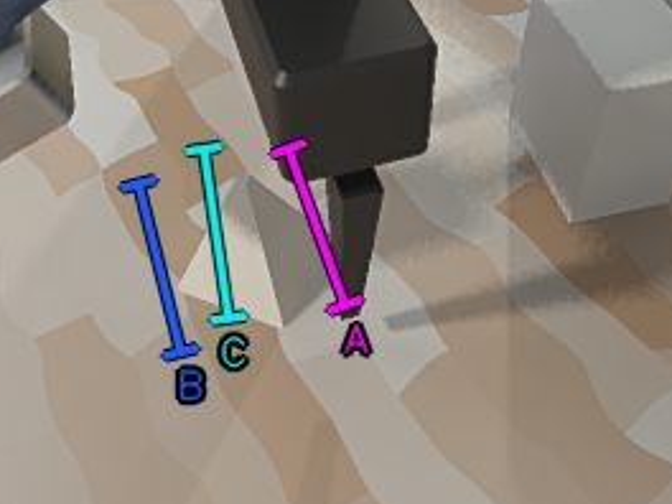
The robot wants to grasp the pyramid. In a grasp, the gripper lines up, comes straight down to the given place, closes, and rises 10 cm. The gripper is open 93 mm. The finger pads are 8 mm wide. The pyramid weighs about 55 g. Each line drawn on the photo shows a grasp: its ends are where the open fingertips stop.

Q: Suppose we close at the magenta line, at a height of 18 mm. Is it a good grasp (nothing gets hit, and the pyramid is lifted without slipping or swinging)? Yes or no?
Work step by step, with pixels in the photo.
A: Open fingertips: [288, 148] and [345, 305]
Way in: clear.
The fingers overlap it by 2 mm from their tips.
They meet a corner or a slope.
That's too steep for friction to hold.
Answer: No
